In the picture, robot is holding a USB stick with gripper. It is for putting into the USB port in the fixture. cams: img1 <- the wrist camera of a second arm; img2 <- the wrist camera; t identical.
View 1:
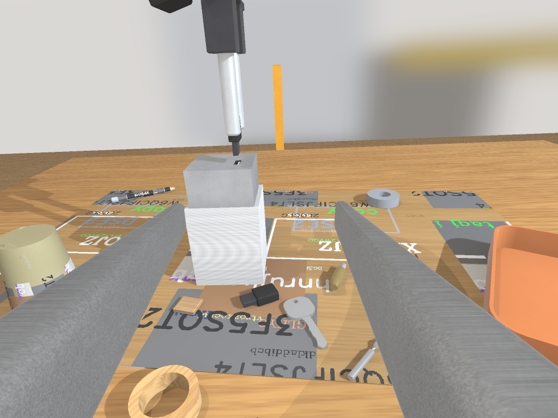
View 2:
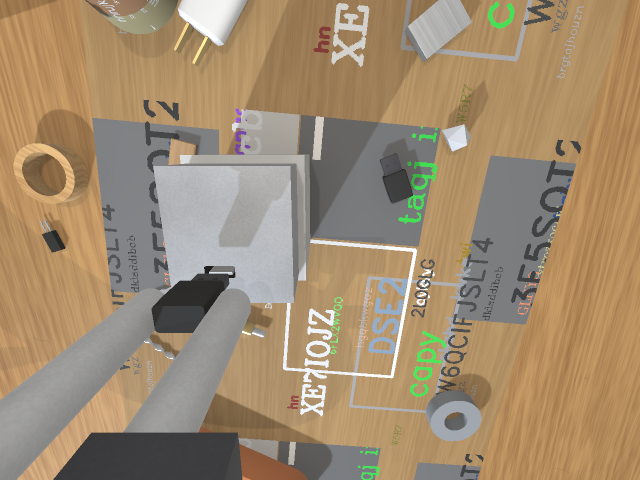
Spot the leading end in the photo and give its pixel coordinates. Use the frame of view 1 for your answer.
[236, 154]

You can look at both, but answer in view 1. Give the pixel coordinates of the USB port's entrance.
[237, 162]

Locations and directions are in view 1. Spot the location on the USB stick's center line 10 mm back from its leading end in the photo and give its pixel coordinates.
[235, 142]

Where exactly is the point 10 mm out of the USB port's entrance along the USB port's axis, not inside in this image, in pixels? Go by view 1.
[236, 151]

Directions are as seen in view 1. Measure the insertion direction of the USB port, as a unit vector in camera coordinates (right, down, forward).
[0.04, 0.91, 0.41]

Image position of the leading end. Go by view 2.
[213, 278]

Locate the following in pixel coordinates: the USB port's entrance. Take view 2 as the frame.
[219, 272]

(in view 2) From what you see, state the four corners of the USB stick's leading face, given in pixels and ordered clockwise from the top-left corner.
[197, 273], [228, 273], [229, 284], [198, 284]

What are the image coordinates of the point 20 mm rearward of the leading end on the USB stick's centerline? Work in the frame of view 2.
[194, 302]

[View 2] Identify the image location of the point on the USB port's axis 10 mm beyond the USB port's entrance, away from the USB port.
[211, 281]

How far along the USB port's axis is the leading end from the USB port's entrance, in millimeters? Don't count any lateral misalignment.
7.5 mm

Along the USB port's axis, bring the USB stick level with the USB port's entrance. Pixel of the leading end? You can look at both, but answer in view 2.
[219, 271]

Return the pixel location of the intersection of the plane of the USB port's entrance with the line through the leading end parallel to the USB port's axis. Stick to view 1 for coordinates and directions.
[237, 162]

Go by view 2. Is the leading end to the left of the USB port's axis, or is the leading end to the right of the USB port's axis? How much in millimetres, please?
0.2 mm left
